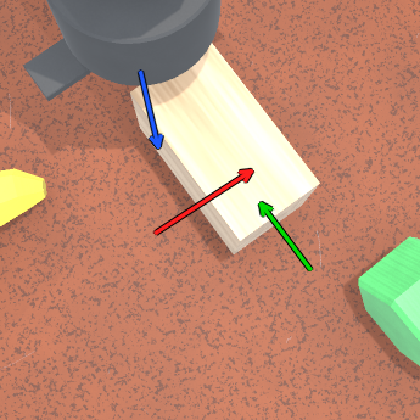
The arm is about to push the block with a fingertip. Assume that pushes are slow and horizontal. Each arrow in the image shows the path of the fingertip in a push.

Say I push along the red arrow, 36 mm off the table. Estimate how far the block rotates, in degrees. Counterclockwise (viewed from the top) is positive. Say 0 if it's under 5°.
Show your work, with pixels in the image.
The push goes from [156, 232] to [251, 171].
In the image, it goes mostly right.
The center of mass is at [221, 153].
The push's line passes below the center of mass.
Pushing right, below the center of mass, turns it counterclockwise.
Answer: 40
